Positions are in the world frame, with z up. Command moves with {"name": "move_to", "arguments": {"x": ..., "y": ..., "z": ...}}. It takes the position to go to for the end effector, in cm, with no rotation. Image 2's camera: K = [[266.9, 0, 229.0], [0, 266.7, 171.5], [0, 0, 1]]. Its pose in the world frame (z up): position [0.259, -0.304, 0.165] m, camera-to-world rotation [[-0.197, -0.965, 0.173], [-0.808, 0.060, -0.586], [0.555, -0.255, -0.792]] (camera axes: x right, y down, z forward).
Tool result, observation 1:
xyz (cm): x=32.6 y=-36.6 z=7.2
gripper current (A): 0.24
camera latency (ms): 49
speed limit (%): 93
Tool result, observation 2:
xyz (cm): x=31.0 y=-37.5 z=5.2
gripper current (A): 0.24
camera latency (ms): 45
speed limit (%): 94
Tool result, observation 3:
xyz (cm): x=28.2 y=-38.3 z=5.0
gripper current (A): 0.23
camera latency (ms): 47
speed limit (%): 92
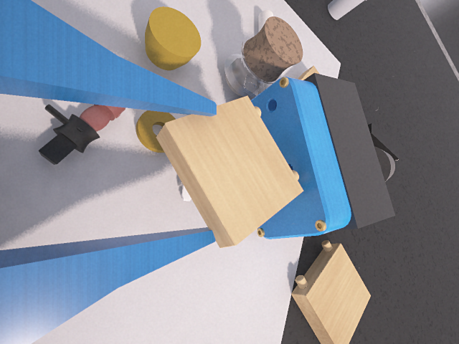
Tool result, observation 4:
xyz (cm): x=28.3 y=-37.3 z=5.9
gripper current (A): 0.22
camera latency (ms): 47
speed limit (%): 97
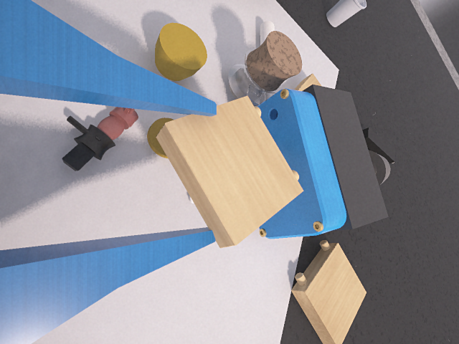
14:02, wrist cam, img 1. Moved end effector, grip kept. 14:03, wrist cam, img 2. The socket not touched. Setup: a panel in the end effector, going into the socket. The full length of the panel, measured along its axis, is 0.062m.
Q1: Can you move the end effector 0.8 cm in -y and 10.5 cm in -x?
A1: {"name": "move_to", "arguments": {"x": 17.8, "y": -38.1, "z": 5.9}}
